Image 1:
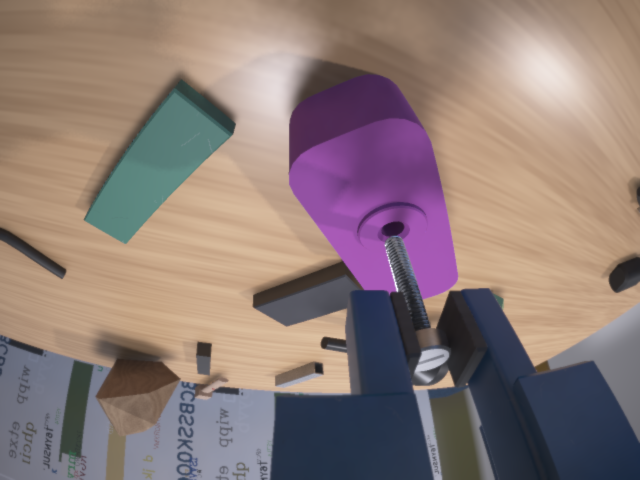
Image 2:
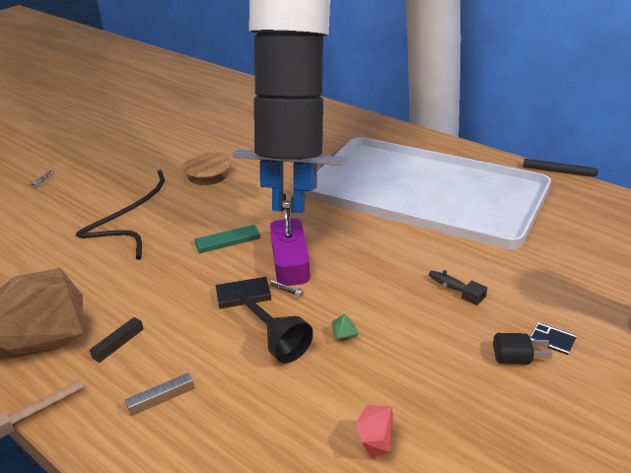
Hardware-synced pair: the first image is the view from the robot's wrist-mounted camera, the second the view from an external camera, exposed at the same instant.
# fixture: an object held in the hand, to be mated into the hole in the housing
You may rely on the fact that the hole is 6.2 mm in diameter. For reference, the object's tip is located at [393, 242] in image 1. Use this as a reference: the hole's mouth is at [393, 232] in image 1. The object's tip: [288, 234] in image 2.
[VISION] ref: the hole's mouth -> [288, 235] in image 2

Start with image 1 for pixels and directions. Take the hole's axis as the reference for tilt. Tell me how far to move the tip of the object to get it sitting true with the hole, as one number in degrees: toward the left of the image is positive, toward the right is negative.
-1.9°

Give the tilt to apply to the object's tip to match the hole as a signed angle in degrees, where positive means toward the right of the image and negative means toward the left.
+1.9°

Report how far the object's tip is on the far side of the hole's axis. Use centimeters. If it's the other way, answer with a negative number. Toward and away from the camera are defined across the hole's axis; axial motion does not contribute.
0.15

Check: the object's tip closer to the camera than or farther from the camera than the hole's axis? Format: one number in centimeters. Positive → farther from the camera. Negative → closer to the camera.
0.15

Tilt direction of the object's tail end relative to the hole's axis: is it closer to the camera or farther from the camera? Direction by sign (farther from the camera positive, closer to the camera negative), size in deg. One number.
-11.0
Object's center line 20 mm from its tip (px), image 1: [412, 303]
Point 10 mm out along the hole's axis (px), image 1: [402, 264]
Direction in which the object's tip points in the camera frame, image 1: [-0.03, -0.64, 0.77]
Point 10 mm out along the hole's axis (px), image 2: [288, 226]
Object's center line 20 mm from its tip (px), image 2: [287, 215]
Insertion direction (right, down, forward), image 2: [0.04, 0.82, 0.57]
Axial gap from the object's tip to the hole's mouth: 0.20 cm
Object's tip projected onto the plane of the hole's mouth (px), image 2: [288, 236]
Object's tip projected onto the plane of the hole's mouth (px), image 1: [392, 236]

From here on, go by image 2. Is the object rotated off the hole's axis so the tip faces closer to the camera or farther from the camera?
Closer

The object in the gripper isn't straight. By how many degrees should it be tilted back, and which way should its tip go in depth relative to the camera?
10.9°, tip away from the camera
